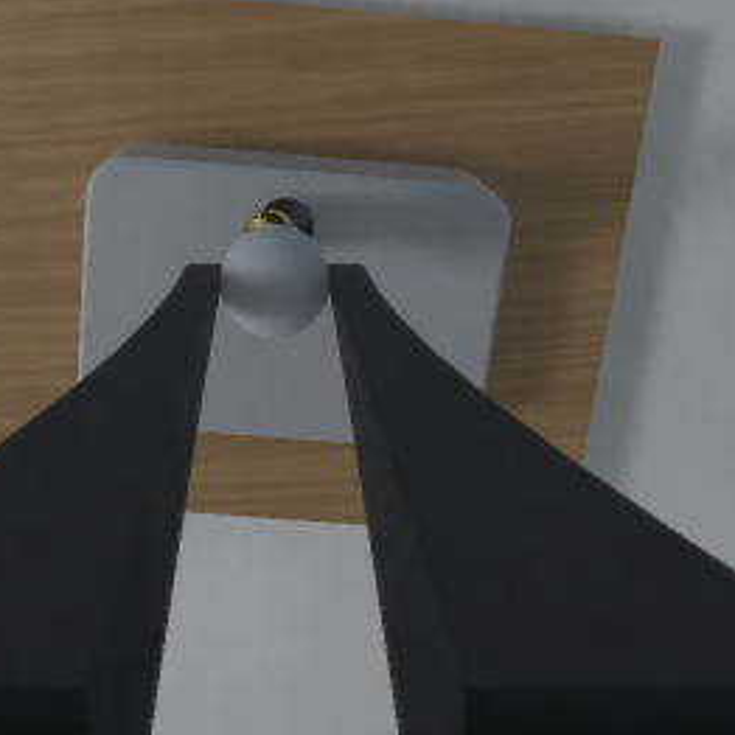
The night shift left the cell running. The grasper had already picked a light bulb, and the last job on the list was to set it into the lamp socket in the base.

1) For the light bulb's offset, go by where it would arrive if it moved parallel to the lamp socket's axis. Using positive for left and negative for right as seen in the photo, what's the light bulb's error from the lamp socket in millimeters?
+4.0 mm
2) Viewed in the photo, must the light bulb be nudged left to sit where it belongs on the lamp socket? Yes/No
No
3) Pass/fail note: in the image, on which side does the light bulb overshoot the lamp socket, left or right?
Left
